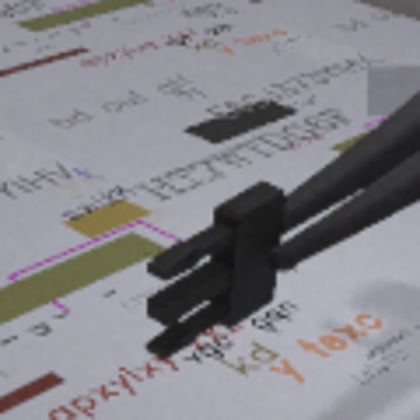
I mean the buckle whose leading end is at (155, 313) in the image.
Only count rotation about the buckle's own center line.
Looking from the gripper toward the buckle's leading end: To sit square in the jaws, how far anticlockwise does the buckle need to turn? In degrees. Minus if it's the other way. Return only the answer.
-15.1
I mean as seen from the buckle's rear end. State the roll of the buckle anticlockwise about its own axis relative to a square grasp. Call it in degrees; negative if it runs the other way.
15.1
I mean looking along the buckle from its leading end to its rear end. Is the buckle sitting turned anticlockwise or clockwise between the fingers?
Clockwise
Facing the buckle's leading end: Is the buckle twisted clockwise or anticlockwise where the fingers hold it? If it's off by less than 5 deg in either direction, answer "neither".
Clockwise
